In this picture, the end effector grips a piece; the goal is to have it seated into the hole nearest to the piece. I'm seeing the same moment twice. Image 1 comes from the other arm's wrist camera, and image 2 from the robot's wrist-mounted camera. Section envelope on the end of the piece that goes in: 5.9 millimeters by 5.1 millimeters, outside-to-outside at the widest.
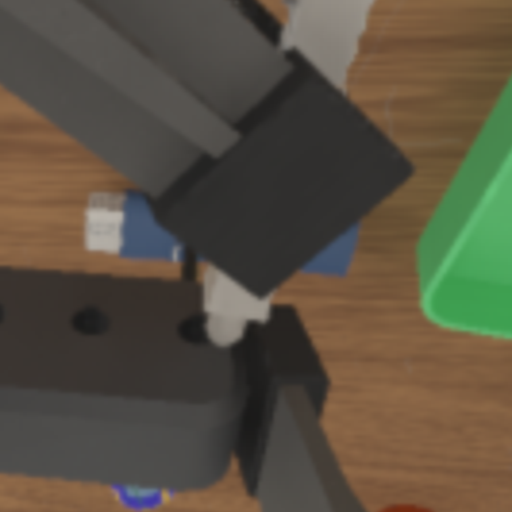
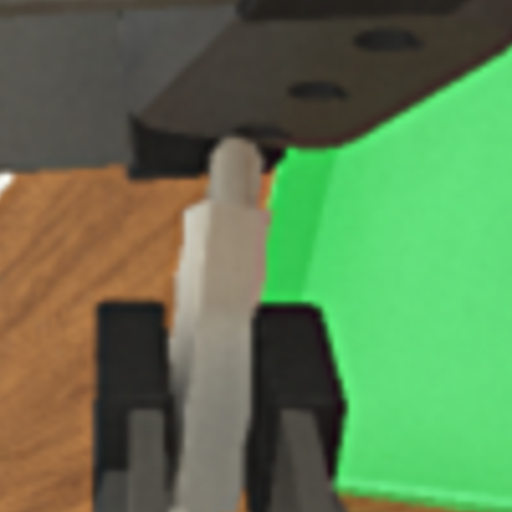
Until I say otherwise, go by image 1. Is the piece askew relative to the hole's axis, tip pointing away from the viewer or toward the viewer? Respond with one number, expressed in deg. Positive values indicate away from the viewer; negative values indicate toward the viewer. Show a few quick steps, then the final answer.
Tip at (221, 338)
50 mm back along its center line: (327, 14)
If it were straight, that would be at (292, 3)
The difference has a component of 5.3 px toward the viewer
At about 3.91 px/mm, that's 5.3 / 3.91 = 1.4 mm
Its rear end leans asin(1.4 / 50) = 2° that way, so its tip points away from the viewer
So: 2
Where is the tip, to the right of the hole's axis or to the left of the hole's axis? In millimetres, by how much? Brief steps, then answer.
Tip at (221, 338), hole at (197, 331)
Gap along the axis ≈ 0.5 mm
Pushed straight in, it lands at (220, 340)
Its miss has a component of 24.7 px to the right
Scale that way ≈ 7.1 px/mm
Offset = 24.7 / 7.1 = 3.5 mm
So: Right, 3.5 mm
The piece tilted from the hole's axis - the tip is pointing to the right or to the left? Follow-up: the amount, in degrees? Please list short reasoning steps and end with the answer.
Tip at (221, 338)
50 mm back along its center line: (327, 14)
If it were straight, that would be at (292, 3)
The difference has a component of 36.1 px to the right
At about 9.62 px/mm, that's 36.1 / 9.62 = 3.8 mm
Its rear end leans asin(3.8 / 50) = 4° that way, so its tip points to the left
So: Left, 4°
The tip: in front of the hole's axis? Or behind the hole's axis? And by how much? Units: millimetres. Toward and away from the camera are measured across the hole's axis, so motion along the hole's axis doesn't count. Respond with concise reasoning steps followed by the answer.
Image 1: tip at (221, 338), hole at (197, 331)
Image 2: tip at (235, 141), hole at (259, 132)
Let g be the gap along the axis, d the offset away from image 1's camera, and s the offset to the right in image 1
s ≈ 3.5 mm
In image 1 it looks -0.4 mm out along the axis: 0.75 g + 0.67 d - 0.01 s = -0.4
In image 2 it looks -2.7 mm across the axis (right is positive): 0.86 d - 0.51 s = -2.7
Solving: g = 0.5 mm, d = -1.1 mm
So: In front, 1.1 mm
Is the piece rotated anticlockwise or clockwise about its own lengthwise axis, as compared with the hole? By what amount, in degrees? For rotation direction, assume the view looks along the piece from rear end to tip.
Clockwise, 2°
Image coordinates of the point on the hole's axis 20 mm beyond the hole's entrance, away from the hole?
(218, 219)
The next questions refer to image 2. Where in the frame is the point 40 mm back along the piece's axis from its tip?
(197, 484)
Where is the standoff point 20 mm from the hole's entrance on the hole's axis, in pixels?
(251, 304)
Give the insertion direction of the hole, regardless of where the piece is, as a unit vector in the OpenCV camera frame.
[0.06, -0.99, 0.11]
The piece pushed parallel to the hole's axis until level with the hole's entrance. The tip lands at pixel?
(236, 137)
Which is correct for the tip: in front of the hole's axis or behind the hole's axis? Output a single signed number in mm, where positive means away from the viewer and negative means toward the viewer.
2.5
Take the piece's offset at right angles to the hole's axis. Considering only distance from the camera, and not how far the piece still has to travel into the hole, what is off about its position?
It is too far from the camera
